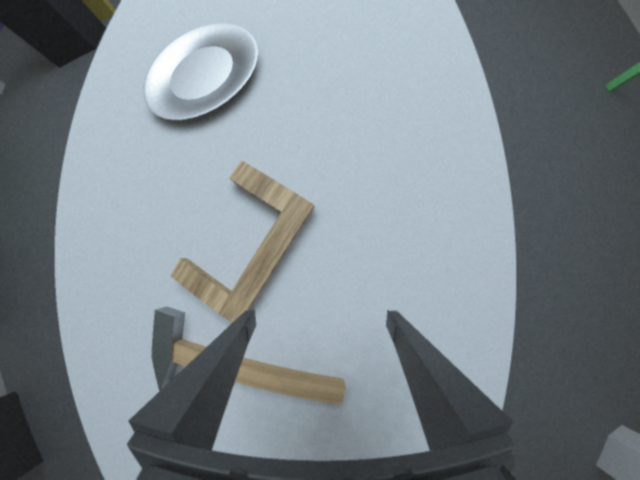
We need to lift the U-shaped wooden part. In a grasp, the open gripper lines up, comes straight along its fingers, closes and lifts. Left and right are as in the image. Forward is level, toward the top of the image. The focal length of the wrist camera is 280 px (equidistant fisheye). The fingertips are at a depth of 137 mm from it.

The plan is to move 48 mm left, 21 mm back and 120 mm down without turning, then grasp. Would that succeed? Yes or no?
No

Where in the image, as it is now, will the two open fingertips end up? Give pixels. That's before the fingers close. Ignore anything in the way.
[236, 310] and [305, 313]

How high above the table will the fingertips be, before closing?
-5 mm

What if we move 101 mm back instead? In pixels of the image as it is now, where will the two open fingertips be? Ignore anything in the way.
[266, 467] and [375, 467]

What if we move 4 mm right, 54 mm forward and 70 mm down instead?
[281, 227] and [369, 227]

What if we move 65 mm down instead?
[275, 299] and [366, 299]

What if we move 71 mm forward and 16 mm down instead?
[263, 188] and [378, 188]

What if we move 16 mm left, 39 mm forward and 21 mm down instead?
[238, 243] and [352, 243]

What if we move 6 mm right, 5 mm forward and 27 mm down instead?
[275, 301] and [386, 301]

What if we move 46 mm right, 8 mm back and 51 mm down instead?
[339, 314] and [431, 310]
